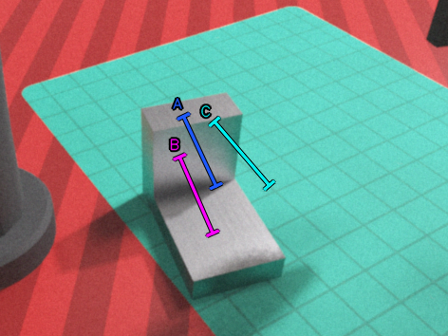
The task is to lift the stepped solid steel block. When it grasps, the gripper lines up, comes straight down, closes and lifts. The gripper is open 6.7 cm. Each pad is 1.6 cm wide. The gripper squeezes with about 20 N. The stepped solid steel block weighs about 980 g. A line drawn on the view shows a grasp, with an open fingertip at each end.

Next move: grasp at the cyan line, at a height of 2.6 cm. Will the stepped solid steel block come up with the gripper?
No
